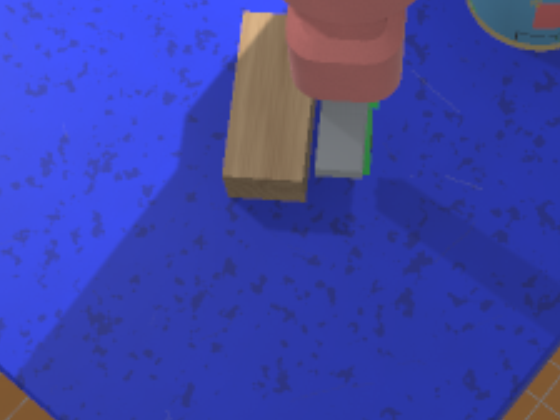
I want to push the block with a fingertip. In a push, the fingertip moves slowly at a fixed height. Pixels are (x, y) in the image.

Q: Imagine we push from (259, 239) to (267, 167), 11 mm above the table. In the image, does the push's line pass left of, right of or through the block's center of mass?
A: Through it

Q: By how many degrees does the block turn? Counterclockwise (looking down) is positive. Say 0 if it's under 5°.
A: 0
